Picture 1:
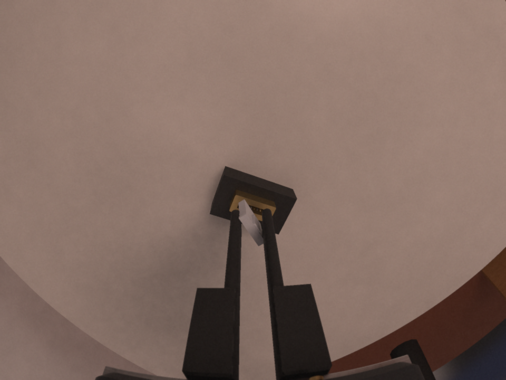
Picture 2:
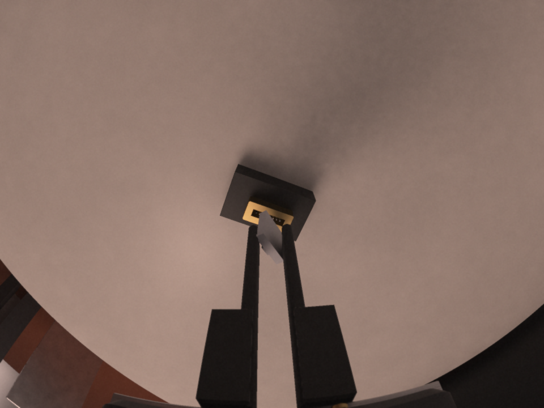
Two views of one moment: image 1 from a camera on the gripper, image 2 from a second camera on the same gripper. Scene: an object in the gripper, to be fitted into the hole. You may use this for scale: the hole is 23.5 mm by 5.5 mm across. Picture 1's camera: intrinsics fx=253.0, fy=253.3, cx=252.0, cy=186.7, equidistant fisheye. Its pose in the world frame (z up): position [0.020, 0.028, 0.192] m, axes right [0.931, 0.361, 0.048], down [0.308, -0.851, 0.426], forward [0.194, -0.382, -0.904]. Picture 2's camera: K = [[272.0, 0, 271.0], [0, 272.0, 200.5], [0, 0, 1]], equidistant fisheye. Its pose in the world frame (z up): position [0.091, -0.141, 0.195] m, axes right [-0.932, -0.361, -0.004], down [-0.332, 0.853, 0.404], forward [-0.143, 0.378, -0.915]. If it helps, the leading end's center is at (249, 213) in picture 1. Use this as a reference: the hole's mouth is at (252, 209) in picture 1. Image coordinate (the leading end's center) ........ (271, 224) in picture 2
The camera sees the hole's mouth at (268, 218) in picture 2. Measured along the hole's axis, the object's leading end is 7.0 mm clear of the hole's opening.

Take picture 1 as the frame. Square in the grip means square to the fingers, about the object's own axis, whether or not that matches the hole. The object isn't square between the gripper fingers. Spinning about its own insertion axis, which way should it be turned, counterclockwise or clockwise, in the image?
clockwise

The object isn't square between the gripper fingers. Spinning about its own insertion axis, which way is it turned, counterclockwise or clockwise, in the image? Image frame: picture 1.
counterclockwise

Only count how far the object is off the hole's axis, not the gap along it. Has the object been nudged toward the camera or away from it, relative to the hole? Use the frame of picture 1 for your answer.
Toward it

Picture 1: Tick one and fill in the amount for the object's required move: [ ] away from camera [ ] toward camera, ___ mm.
Away from camera, 1.2 mm

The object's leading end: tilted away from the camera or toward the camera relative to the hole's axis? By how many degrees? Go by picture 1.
away, 6 degrees

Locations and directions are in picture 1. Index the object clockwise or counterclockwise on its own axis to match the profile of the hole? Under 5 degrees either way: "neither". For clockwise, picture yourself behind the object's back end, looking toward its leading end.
counterclockwise

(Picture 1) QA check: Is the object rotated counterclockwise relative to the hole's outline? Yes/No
No

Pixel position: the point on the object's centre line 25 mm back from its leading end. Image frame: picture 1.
(252, 229)

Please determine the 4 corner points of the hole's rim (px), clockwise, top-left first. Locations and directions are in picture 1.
(239, 201), (268, 211), (265, 216), (236, 207)

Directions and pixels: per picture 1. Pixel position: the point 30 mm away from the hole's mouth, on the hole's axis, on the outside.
(255, 232)

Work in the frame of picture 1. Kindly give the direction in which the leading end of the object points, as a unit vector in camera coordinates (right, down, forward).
[-0.08, -0.33, 0.94]

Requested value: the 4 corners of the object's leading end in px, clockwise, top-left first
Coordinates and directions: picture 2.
(259, 213), (266, 209), (283, 234), (277, 237)

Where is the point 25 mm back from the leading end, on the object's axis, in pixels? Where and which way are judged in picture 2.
(270, 248)

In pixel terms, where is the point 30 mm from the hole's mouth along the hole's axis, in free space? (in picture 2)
(267, 241)

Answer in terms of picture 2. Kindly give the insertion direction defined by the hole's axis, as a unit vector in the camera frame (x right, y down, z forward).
[0.00, -0.40, 0.91]

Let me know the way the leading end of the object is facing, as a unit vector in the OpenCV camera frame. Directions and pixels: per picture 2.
[0.04, -0.50, 0.87]

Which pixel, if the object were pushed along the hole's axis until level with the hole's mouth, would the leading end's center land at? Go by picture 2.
(271, 219)

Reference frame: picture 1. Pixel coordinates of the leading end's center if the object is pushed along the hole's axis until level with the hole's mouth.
(249, 208)
